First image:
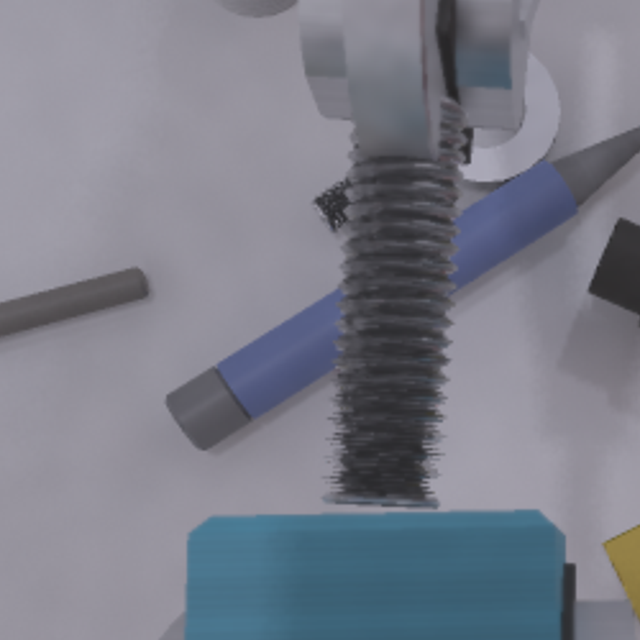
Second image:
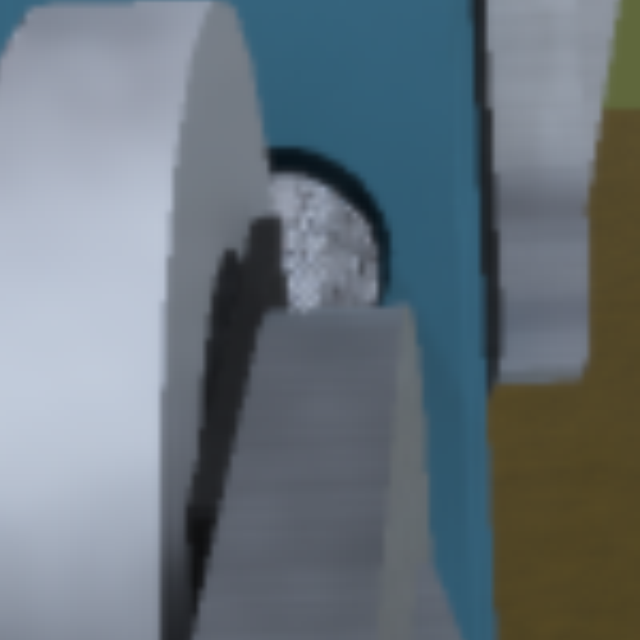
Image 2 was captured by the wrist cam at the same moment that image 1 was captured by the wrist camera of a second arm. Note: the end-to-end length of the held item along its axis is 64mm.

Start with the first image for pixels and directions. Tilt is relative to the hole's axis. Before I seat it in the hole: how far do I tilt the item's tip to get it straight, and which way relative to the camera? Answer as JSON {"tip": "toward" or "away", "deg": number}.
{"tip": "toward", "deg": 3}

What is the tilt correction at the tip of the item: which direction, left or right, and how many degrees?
Right, 4°
